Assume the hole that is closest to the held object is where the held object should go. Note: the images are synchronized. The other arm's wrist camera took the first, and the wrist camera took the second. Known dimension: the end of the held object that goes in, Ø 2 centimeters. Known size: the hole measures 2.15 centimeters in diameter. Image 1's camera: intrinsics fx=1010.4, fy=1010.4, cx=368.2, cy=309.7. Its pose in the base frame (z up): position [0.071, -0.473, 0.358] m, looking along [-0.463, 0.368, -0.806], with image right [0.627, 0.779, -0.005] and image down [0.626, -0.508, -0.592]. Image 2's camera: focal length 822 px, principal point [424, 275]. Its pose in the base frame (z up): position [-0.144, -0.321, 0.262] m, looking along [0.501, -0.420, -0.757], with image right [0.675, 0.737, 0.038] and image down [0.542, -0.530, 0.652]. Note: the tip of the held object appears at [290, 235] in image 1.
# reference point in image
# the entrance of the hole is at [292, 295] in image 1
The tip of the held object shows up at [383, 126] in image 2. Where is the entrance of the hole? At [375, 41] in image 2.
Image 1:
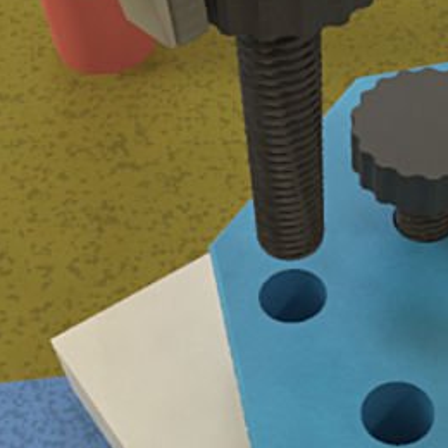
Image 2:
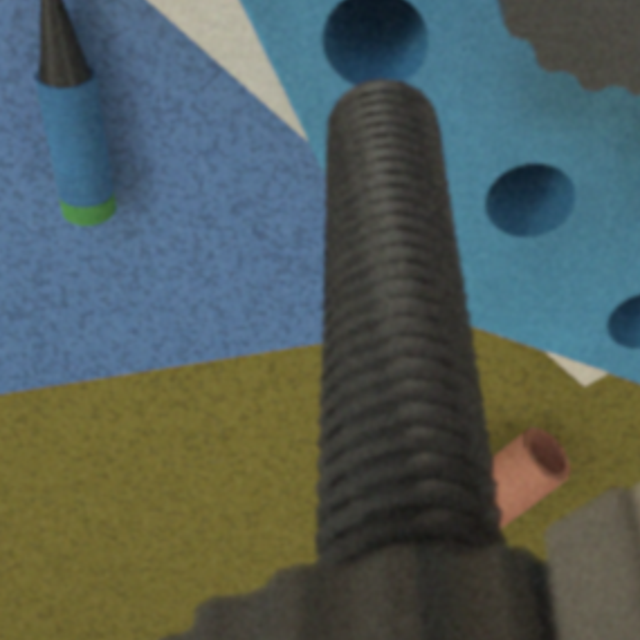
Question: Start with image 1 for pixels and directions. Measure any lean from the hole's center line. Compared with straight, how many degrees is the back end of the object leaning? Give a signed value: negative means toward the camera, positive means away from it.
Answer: -2.6°

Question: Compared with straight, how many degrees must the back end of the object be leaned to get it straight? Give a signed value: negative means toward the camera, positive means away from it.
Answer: +2.6°

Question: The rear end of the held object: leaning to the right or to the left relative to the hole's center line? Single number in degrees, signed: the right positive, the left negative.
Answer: 1.5

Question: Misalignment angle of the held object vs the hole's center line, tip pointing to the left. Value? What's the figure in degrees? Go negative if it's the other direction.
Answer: 1.5

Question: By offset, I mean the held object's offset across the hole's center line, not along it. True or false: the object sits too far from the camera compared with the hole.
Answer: False

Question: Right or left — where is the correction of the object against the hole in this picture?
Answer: Left

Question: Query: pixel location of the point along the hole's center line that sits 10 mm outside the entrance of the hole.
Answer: [290, 275]

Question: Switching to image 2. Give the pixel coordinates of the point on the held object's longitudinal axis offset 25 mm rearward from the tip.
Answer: [389, 216]

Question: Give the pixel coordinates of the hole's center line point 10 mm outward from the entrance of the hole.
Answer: [375, 64]

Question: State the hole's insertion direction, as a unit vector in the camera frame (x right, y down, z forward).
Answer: [-0.04, -0.65, 0.76]

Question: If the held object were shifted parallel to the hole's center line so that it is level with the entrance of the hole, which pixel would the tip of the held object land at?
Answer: [383, 48]

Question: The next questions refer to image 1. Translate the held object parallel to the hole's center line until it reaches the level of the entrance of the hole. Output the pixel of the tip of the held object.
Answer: [297, 299]

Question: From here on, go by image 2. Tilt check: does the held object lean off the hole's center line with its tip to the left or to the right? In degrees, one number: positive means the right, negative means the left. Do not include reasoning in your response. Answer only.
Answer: -2.0

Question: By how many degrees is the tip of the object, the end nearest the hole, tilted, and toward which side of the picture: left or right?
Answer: 2.0° to the left
